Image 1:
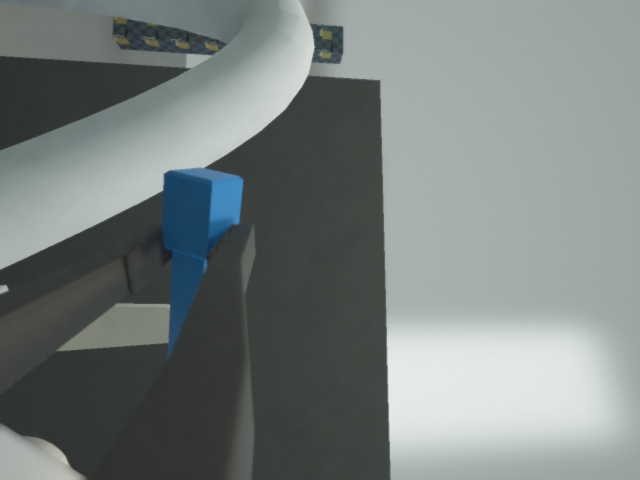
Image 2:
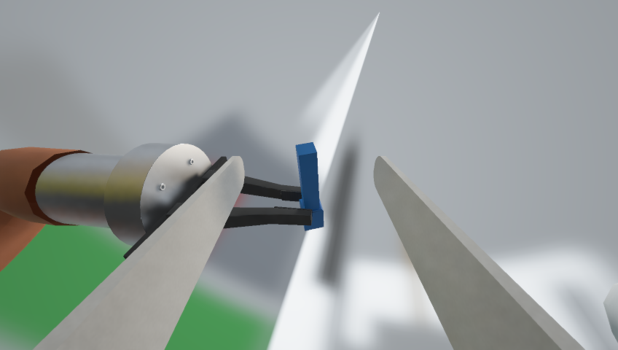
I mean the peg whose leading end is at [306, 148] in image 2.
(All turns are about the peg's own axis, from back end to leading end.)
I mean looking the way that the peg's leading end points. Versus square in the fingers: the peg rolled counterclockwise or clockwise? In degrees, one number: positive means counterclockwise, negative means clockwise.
-20

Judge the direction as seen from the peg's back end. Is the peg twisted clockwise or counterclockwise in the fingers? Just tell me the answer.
clockwise

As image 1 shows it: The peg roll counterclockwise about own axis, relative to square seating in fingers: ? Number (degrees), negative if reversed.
-20

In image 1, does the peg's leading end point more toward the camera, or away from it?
away

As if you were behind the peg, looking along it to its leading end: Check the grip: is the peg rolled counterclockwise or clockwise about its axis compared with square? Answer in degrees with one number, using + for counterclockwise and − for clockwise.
-20
